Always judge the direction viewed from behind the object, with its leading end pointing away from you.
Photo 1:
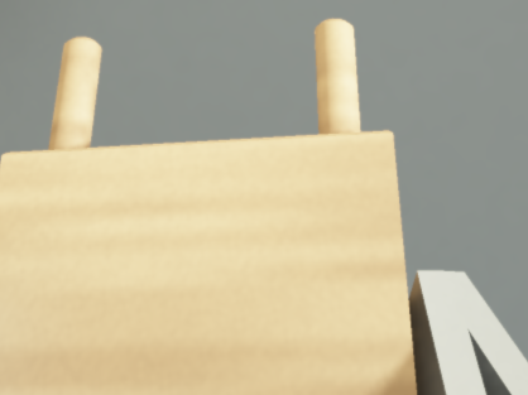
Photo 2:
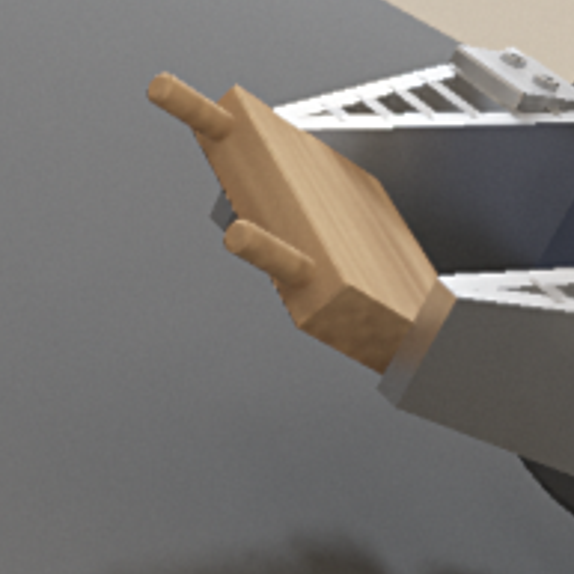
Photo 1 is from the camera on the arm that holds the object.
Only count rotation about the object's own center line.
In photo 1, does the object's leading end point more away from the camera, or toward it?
away

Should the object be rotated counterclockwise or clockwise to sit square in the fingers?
clockwise
